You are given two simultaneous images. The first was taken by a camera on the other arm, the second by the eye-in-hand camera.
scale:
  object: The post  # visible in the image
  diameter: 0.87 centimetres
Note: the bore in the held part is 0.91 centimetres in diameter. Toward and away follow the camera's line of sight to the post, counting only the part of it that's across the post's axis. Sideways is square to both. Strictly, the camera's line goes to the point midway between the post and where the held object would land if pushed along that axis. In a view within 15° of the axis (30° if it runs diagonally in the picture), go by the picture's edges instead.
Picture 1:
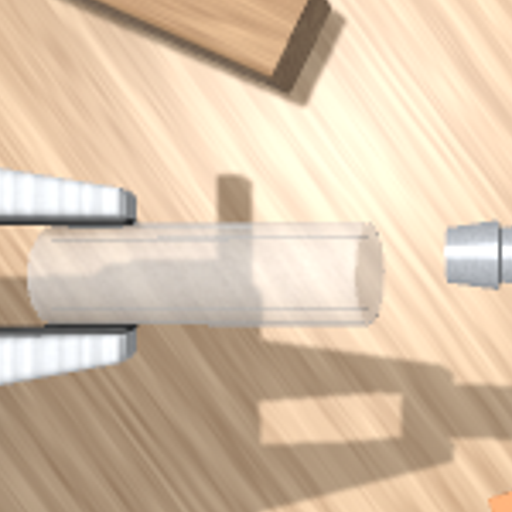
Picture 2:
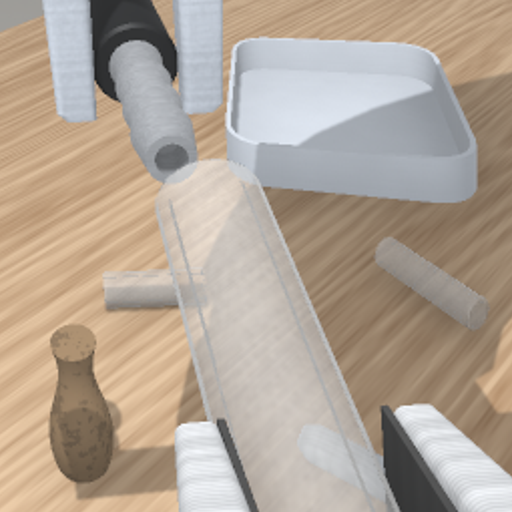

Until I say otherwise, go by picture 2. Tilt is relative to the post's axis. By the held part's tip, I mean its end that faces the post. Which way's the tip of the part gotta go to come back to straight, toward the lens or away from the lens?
Away

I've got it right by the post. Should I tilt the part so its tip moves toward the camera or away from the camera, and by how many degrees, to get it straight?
Tip away from the camera, 11°

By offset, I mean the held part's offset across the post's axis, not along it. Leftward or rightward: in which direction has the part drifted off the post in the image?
Rightward
